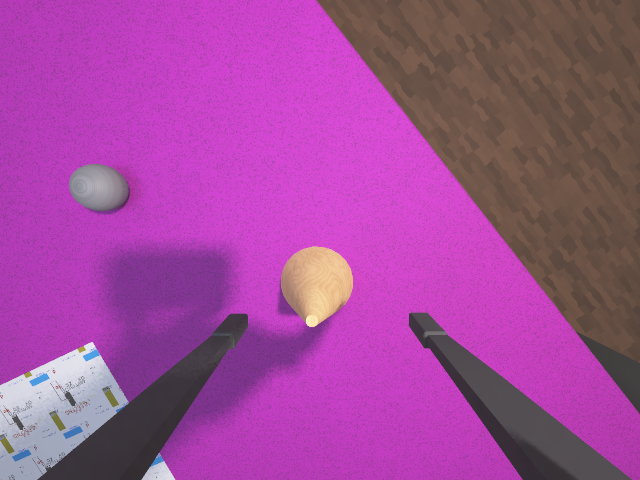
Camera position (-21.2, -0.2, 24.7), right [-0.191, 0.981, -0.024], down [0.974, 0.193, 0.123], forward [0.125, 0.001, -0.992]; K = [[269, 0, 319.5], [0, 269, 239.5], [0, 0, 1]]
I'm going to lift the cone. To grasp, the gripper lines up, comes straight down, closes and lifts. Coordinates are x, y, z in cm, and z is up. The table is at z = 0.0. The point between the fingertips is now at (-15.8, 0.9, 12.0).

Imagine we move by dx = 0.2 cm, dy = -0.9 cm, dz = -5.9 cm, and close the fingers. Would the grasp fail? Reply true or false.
true

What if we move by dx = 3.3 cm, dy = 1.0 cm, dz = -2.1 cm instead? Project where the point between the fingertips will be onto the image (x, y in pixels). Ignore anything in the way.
(333, 361)

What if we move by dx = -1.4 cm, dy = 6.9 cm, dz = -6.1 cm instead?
(425, 284)

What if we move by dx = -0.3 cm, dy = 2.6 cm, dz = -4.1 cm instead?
(368, 296)

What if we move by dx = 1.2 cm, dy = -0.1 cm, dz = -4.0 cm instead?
(322, 312)

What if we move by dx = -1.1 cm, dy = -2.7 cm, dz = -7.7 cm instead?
(295, 258)

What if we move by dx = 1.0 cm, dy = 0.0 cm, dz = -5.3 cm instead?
(324, 301)

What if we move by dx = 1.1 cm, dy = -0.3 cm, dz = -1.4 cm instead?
(318, 326)

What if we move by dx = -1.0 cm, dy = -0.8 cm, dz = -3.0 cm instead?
(318, 281)
